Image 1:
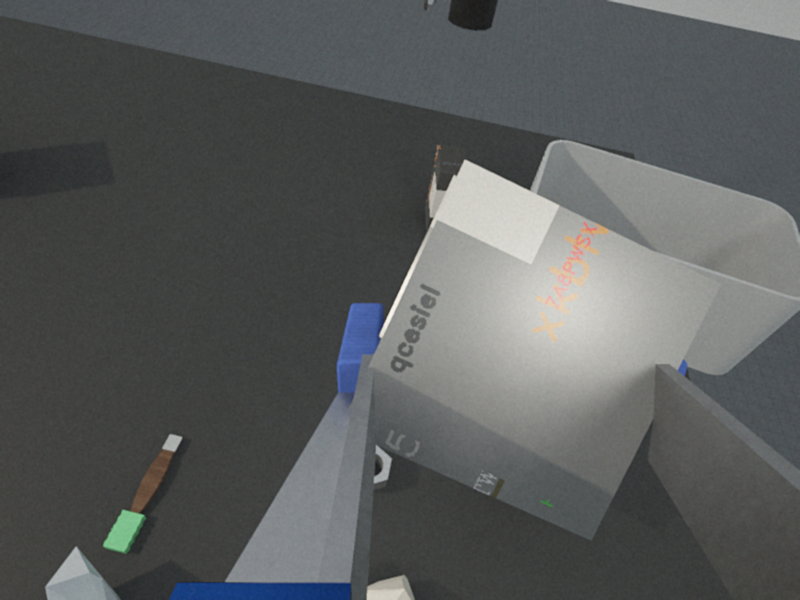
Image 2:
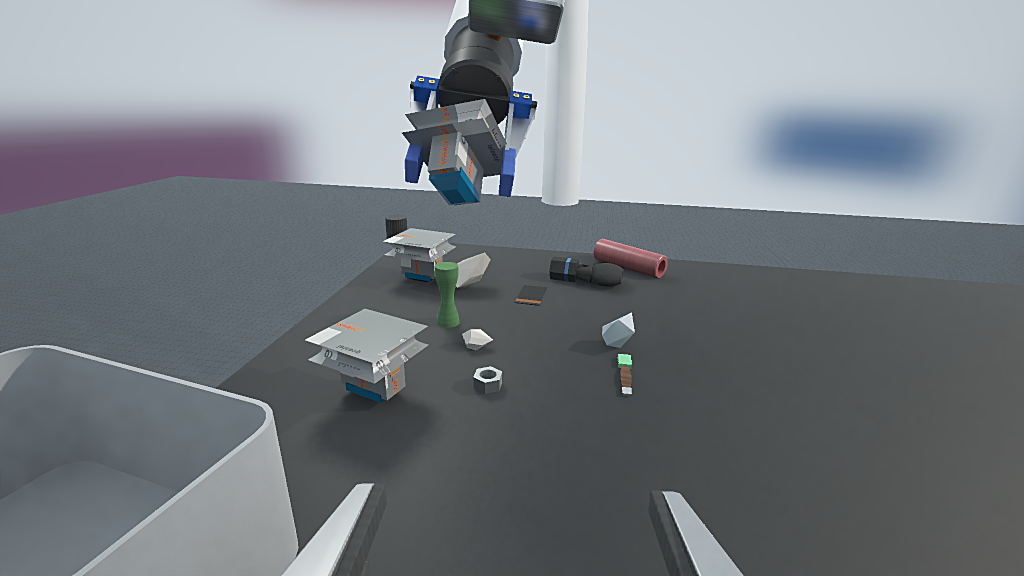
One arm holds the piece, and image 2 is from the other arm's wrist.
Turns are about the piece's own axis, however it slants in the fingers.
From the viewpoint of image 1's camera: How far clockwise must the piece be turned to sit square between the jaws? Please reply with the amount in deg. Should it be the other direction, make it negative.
-25
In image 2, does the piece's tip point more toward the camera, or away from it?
Toward
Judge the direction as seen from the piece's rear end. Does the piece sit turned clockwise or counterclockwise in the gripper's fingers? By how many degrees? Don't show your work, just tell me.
25 deg clockwise
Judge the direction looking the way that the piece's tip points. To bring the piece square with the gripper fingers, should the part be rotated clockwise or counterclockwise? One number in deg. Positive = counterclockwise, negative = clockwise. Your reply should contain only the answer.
+25
